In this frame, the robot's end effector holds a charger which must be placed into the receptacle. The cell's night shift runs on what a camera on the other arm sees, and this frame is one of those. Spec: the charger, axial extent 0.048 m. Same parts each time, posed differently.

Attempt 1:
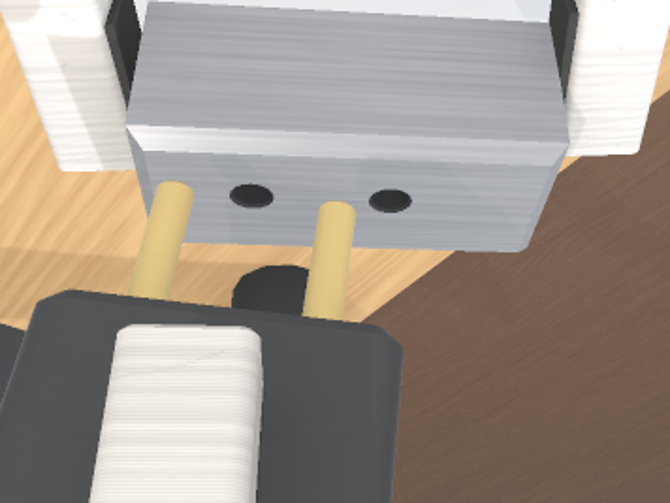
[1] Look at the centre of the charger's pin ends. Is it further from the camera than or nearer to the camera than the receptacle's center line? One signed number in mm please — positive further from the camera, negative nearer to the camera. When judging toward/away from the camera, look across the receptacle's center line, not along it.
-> -14.2
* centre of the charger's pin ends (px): [257, 198]
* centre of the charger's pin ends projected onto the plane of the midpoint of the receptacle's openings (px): [262, 132]
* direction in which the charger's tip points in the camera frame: [0.08, -0.82, 0.57]

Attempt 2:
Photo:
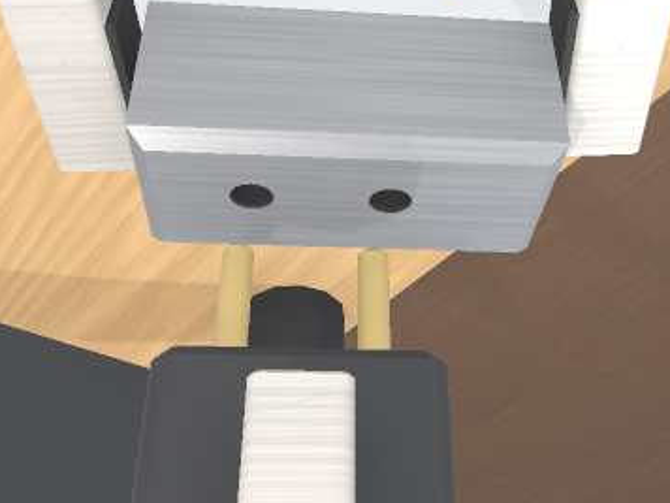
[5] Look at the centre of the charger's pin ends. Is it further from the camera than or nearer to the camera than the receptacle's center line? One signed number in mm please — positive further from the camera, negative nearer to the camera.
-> 7.7
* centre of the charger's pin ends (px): [306, 251]
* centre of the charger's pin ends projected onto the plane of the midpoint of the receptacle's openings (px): [307, 228]
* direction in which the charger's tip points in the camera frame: [-0.03, -0.82, 0.56]

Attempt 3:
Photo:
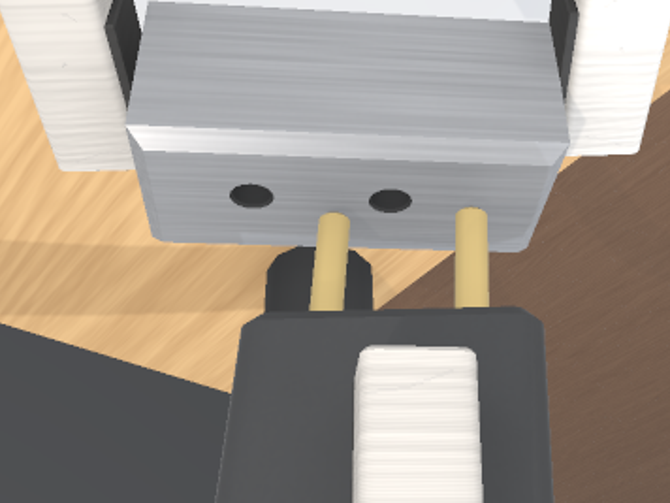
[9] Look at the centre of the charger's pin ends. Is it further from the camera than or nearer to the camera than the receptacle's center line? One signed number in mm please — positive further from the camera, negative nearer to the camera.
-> 1.3
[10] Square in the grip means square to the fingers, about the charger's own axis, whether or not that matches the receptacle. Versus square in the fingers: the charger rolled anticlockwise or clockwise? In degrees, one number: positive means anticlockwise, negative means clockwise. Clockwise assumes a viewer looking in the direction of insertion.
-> 13
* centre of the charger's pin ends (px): [402, 215]
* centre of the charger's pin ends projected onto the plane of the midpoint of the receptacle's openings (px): [402, 204]
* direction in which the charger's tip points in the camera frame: [0.04, -0.82, 0.57]

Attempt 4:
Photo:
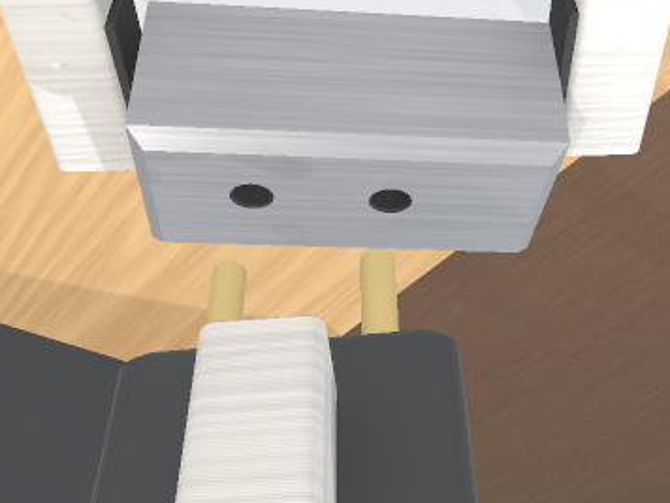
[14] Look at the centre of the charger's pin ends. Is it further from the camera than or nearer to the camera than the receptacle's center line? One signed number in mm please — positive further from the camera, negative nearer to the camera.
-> -2.2
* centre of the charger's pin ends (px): [303, 263]
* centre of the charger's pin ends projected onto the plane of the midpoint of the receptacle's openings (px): [306, 189]
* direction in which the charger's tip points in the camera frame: [-0.05, -0.68, 0.73]

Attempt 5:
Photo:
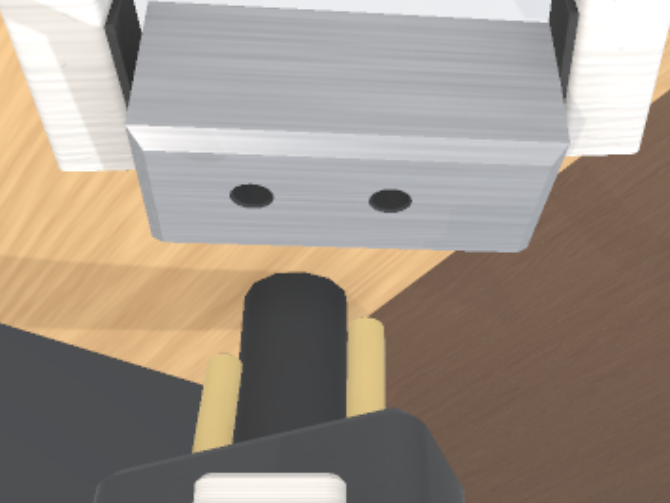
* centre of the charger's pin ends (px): [294, 344]
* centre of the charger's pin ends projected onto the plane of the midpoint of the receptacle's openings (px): [301, 198]
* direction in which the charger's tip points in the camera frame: [-0.03, -0.66, 0.75]
